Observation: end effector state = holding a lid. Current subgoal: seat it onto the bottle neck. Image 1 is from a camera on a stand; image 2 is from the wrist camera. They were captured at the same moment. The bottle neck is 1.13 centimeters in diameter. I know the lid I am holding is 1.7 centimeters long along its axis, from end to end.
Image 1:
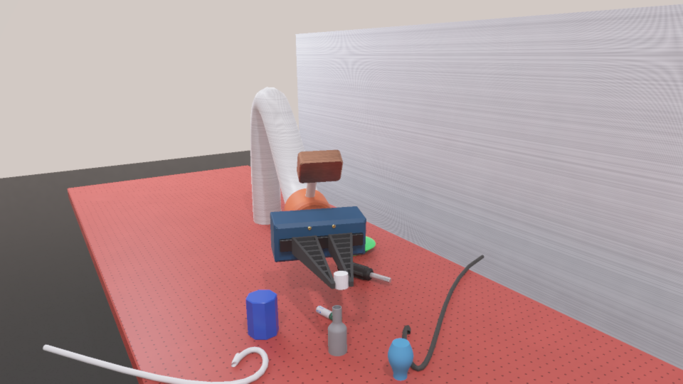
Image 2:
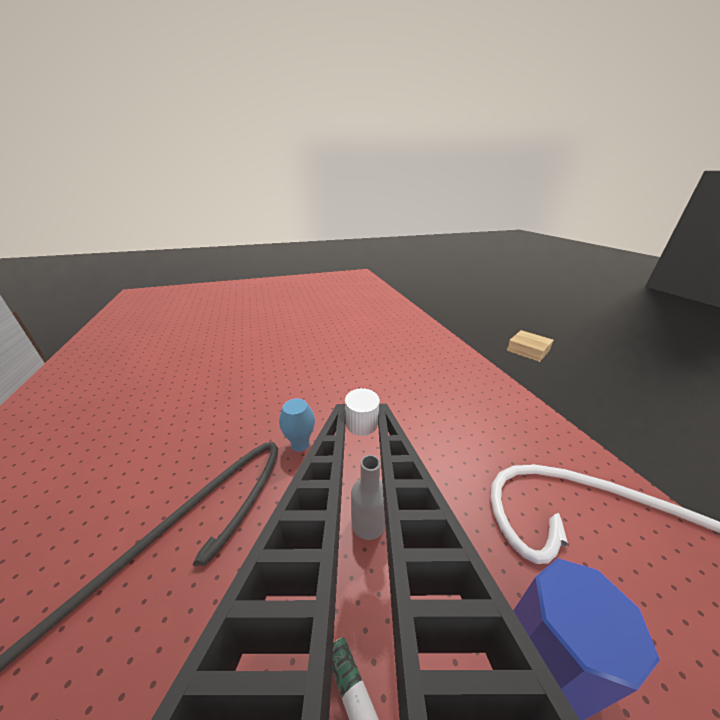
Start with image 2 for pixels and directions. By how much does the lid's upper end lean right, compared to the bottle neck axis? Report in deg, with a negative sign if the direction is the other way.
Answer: +1
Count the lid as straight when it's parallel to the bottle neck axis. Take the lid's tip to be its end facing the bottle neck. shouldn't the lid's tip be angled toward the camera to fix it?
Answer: yes
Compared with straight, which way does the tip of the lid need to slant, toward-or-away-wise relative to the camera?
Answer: Toward the camera
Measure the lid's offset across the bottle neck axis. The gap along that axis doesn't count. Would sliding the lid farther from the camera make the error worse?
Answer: Yes
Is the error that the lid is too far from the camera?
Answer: Yes
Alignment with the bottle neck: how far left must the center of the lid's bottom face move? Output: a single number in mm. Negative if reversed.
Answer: -5.3
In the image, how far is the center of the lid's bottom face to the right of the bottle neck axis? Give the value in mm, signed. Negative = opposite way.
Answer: -5.3
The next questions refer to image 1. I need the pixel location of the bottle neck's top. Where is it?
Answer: (336, 307)
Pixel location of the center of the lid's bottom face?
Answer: (341, 287)
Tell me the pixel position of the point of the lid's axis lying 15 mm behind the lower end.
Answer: (340, 275)
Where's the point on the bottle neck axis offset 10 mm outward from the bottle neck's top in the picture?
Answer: (336, 299)
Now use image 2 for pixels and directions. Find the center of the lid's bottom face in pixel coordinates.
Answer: (361, 423)
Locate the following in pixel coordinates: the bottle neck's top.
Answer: (370, 462)
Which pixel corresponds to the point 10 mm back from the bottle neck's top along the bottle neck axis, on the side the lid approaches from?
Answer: (370, 450)
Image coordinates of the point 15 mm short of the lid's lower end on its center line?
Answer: (362, 402)
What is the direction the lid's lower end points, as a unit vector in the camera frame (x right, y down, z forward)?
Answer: [-0.02, 0.81, 0.58]
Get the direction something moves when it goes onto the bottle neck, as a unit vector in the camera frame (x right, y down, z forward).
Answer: [0.00, 0.85, 0.52]
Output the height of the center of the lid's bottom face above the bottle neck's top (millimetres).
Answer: 27.1 mm
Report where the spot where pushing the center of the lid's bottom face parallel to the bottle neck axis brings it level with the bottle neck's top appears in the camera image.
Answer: (361, 458)
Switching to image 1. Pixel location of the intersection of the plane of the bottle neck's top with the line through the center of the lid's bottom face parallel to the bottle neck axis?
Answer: (341, 307)
